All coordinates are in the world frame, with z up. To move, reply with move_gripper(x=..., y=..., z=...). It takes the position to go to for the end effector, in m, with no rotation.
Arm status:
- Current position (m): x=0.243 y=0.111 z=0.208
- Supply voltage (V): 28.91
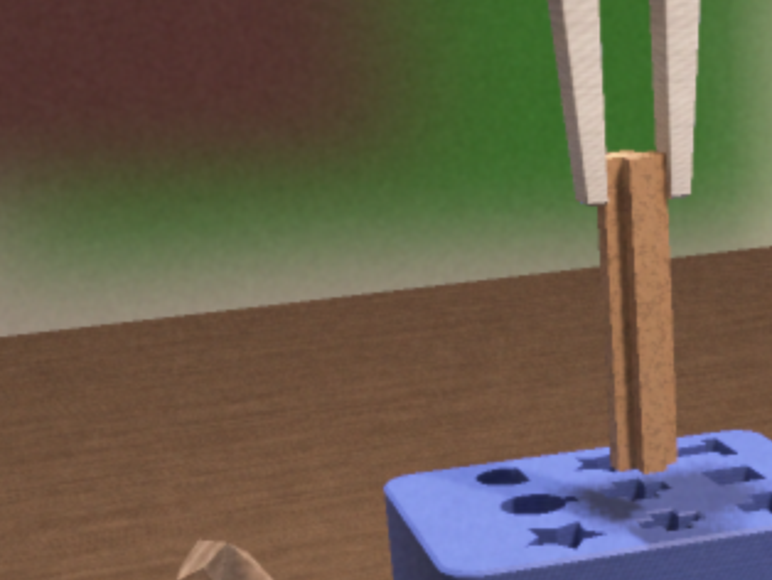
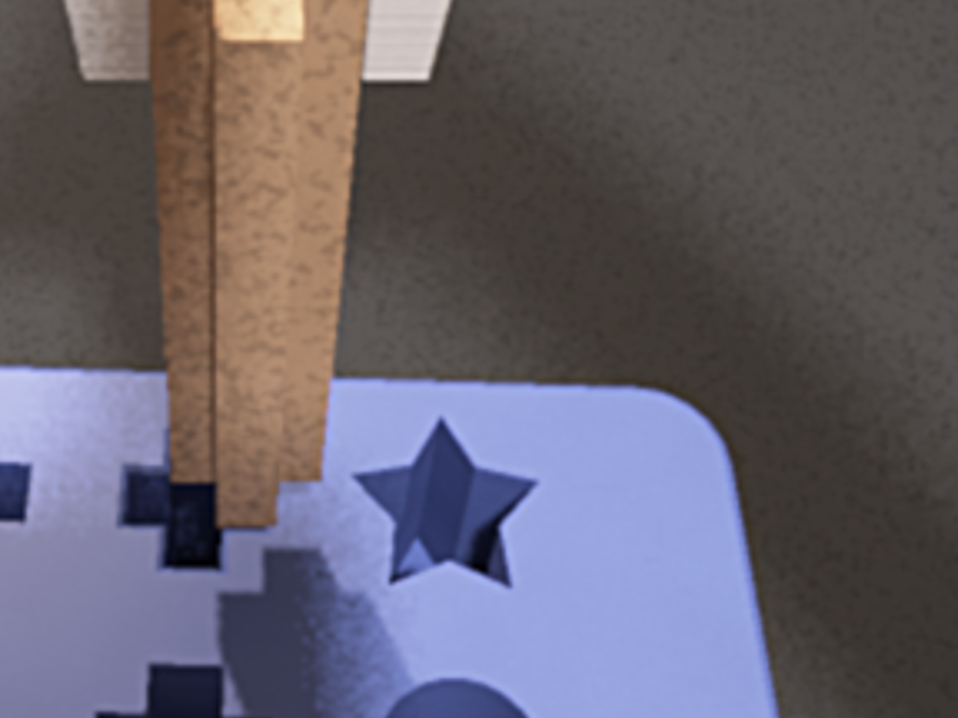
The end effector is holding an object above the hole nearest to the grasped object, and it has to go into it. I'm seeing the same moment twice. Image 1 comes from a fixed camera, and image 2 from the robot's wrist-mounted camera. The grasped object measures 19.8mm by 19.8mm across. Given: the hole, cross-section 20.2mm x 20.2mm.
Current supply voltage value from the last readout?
28.91 V
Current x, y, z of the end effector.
x=0.243 y=0.111 z=0.208
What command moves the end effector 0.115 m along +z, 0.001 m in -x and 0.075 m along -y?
move_gripper(x=0.242, y=0.036, z=0.323)
